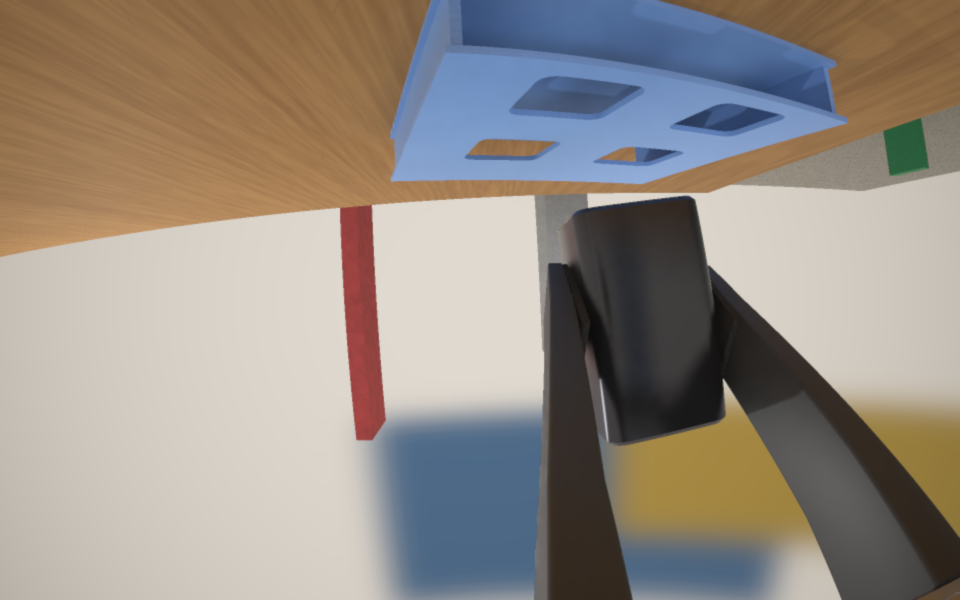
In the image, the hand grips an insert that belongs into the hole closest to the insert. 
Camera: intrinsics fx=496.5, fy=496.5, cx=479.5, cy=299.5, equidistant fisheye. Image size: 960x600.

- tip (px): (621, 212)
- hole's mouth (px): (574, 100)
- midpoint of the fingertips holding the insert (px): (628, 293)
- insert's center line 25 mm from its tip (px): (637, 303)
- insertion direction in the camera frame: [-0.05, -1.00, -0.05]
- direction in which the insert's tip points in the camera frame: [-0.16, -0.99, 0.02]
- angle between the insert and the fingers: 59°
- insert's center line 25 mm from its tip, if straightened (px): (626, 304)
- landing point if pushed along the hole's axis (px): (610, 88)

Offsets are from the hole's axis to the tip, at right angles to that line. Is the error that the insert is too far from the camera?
No

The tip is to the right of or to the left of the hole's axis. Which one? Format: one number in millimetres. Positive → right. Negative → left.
10.8

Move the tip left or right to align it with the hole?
left

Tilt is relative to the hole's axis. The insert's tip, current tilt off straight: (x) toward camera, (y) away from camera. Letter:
y

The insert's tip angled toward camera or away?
away

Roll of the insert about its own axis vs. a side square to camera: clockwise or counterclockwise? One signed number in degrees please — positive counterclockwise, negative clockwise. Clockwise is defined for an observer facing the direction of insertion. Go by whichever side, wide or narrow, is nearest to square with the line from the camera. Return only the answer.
-18

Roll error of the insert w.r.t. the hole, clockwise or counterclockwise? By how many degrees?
15° counterclockwise
